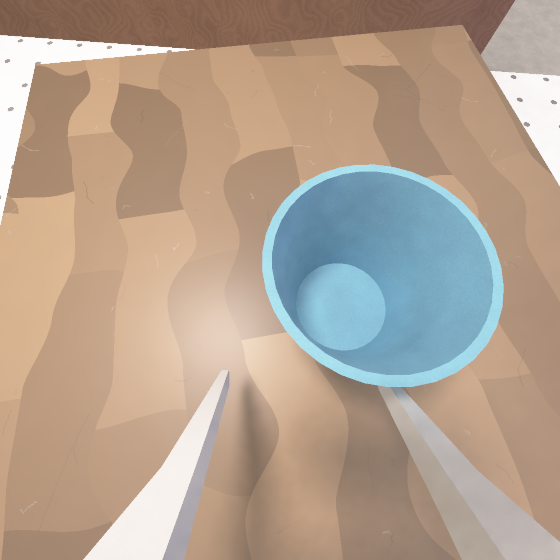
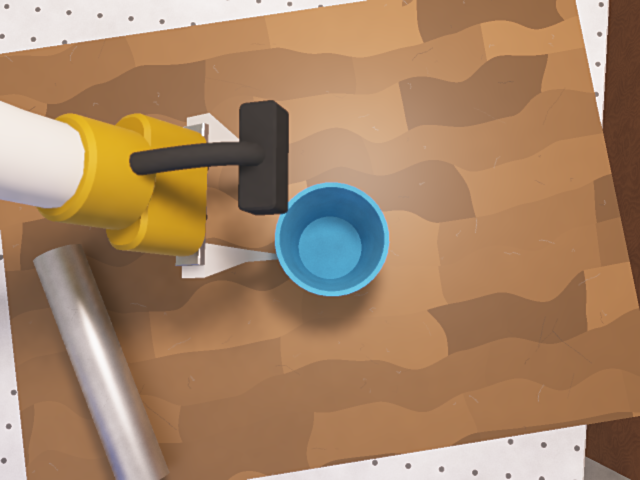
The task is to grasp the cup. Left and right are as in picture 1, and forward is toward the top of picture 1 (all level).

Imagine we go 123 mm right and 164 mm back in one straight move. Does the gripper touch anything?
Yes
